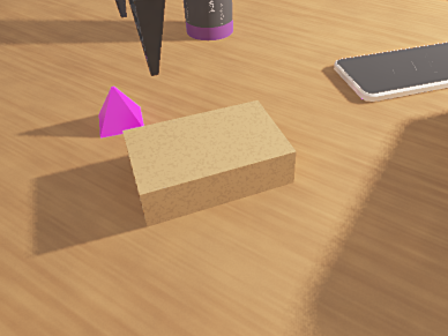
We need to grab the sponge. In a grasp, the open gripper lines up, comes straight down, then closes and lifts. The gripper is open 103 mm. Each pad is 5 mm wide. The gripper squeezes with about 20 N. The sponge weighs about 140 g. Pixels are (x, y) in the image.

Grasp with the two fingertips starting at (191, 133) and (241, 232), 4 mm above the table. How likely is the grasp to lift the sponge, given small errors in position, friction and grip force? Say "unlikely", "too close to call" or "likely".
likely
